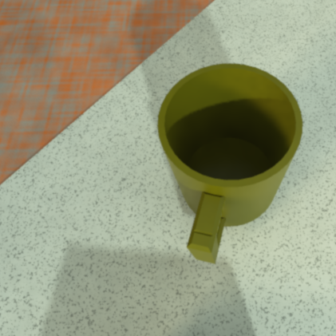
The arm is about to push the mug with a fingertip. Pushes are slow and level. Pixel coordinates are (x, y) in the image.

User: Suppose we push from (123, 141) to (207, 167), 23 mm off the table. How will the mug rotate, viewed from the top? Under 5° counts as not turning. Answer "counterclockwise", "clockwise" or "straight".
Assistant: straight
